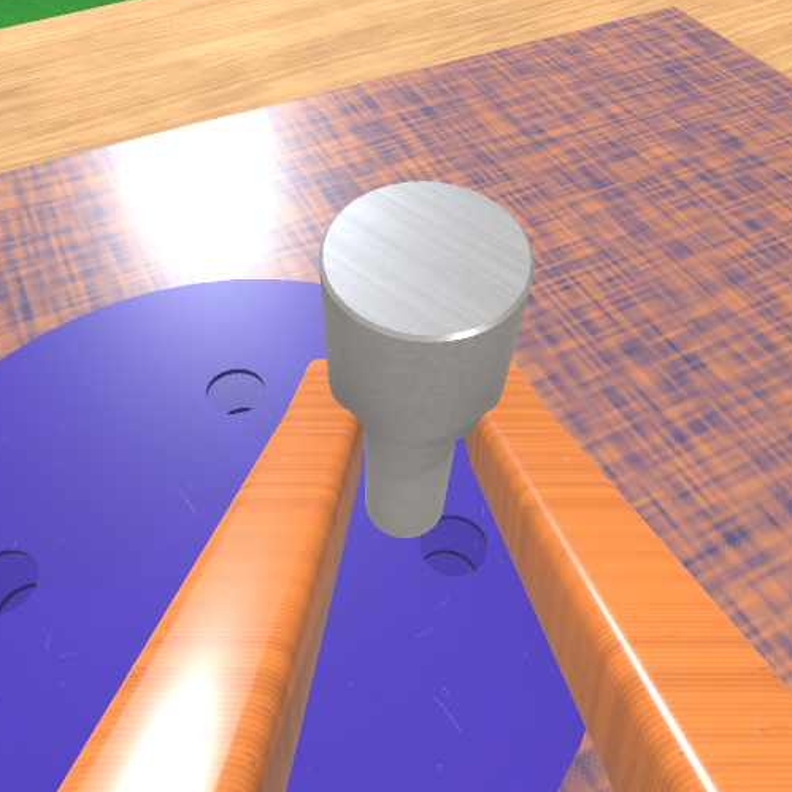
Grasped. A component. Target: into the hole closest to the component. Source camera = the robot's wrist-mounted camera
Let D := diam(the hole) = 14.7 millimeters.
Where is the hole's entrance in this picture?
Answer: (453, 544)
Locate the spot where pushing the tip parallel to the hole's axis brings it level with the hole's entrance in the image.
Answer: (398, 570)
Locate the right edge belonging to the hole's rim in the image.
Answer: (487, 550)
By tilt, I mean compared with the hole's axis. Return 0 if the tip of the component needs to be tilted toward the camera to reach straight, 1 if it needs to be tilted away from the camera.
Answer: 0
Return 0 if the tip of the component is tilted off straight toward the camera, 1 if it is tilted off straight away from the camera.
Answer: 1
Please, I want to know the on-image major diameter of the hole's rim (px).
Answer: 69 px
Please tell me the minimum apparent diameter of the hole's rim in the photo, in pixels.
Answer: 60 px
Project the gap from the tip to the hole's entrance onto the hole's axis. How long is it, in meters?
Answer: 0.027 m
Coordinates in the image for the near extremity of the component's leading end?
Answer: (399, 534)
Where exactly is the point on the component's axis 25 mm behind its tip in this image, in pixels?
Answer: (410, 436)
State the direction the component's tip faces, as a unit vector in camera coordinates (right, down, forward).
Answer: [0.00, 0.54, 0.84]
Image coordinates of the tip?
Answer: (404, 504)
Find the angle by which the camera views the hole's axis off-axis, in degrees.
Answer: 29 degrees
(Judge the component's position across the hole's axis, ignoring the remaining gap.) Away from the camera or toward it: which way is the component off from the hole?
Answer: toward
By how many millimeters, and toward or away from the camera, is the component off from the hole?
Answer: 8 mm toward the camera.
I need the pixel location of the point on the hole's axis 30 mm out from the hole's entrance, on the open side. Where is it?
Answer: (468, 467)
